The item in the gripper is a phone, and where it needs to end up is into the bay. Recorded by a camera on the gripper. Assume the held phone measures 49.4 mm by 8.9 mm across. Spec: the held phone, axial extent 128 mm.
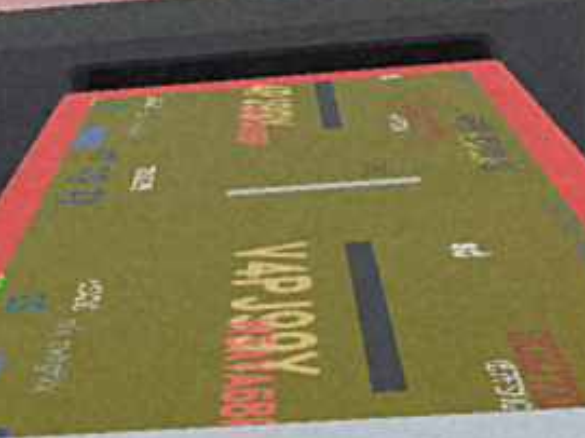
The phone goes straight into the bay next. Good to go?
Yes. It's lined up and straight, so guide it straight in.

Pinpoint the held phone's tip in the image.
x=280, y=115

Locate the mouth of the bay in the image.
x=279, y=95

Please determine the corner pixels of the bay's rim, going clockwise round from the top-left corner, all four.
x=68, y=73, x=491, y=38, x=493, y=118, x=76, y=149

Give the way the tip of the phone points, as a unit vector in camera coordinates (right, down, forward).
[0.11, -0.27, 0.96]

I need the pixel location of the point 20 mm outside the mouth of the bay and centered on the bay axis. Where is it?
x=281, y=126

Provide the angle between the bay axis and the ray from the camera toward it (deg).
10

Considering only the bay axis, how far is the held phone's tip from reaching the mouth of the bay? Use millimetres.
Hard to tell when looking along the axis: roughly 0 to 21 mm. A look from the side would settle it.

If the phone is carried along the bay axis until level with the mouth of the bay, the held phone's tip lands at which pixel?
x=279, y=95
